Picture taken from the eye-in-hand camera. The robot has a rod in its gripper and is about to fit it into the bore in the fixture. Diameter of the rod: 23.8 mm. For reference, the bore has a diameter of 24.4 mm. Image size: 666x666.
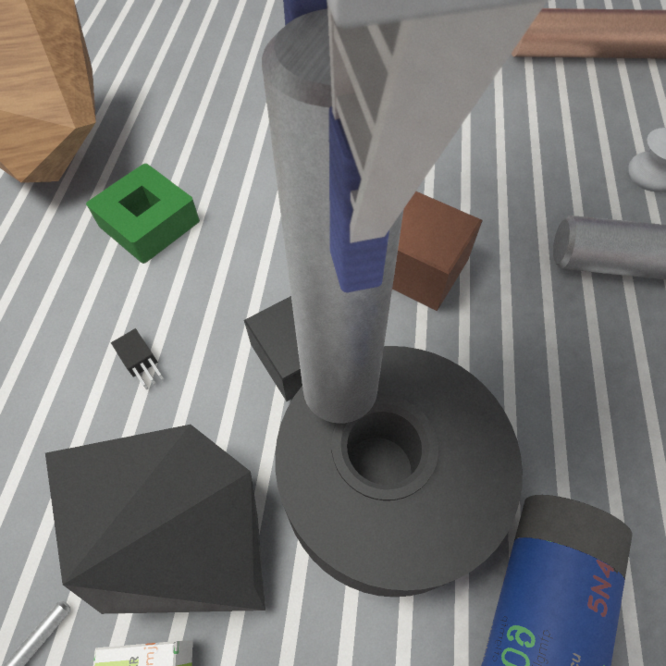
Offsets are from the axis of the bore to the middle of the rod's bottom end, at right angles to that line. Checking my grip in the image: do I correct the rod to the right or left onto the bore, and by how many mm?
Right, 16.6 mm
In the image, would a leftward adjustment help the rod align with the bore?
No
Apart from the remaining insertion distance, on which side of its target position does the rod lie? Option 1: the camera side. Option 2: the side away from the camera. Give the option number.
2
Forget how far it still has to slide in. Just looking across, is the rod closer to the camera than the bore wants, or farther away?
farther away
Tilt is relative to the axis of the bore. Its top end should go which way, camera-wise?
Toward the camera.
